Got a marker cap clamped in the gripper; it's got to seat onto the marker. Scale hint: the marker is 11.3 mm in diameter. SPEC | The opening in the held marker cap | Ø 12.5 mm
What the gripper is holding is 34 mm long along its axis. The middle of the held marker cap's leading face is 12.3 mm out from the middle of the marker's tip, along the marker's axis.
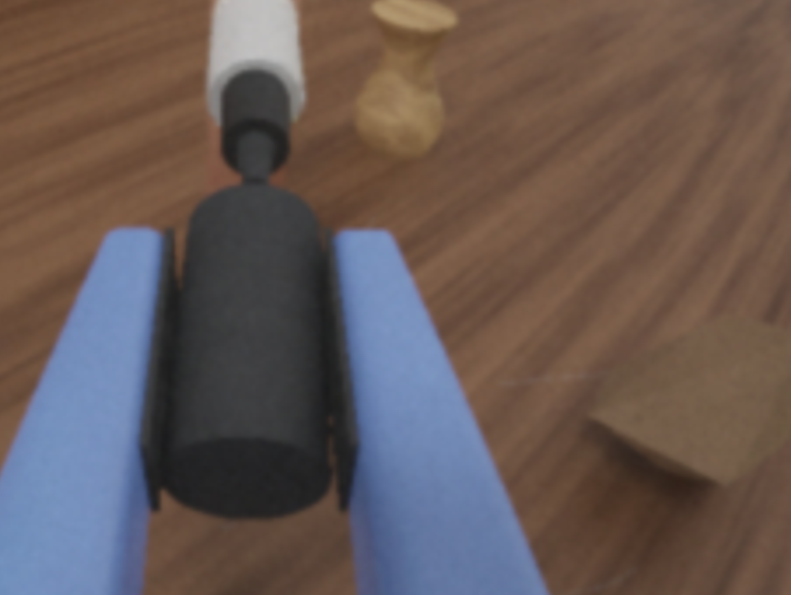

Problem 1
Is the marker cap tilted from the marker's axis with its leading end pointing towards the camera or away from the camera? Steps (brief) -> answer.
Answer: If it were straight, the marker cap would be seen about 38° from end-on
It's seen about 43° from end-on
Its back end leans 43 - 38 = 5° away from the camera, so its leading end points towards the camera
So: Towards

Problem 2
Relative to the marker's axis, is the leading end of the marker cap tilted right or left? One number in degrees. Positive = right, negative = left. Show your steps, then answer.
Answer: Leading end at (253, 233)
30 mm back along its center line: (246, 447)
If it were straight, that would be at (255, 431)
The difference has a component of 9.3 px left
At about 10.64 px/mm, that's 9.3 / 10.64 = 0.9 mm
Its back end leans asin(0.9 / 30) = 2° that way, so its leading end points right
So: 2
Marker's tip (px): (255, 187)
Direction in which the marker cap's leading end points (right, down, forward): [0.01, -0.68, 0.73]
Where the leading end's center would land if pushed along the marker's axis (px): (253, 176)
